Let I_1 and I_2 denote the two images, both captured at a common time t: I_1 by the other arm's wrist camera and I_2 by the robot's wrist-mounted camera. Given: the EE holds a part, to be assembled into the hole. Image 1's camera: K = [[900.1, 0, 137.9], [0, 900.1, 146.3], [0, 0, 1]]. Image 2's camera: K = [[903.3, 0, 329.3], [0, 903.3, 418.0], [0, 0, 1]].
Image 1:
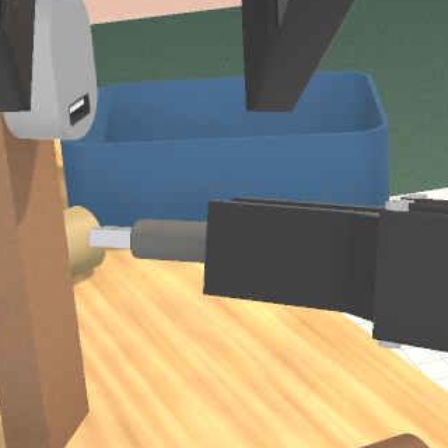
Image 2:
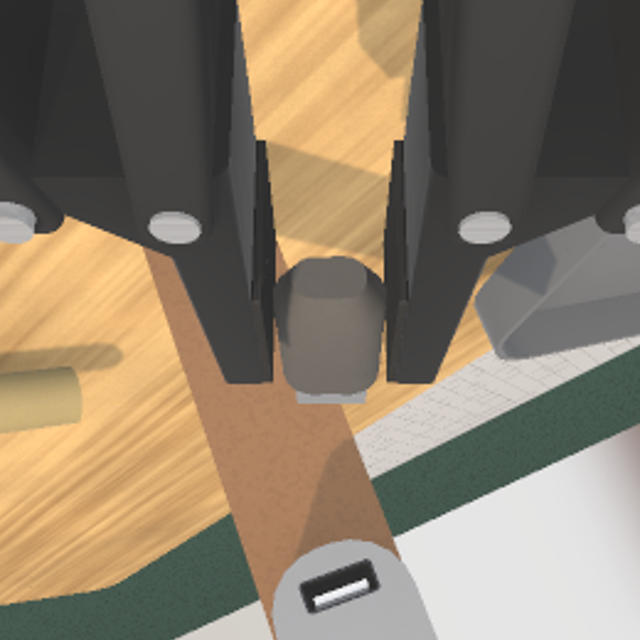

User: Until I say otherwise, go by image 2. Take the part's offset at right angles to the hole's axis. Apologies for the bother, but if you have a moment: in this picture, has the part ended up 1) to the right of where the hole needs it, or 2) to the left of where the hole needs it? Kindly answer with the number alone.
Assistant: 2

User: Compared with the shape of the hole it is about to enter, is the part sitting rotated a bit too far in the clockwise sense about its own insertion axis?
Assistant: Yes

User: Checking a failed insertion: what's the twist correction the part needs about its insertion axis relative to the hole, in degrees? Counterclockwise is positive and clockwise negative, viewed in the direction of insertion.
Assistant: 20°

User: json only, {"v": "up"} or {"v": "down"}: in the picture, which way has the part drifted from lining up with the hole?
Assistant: {"v": "up"}

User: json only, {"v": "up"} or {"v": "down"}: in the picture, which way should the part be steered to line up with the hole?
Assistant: {"v": "down"}
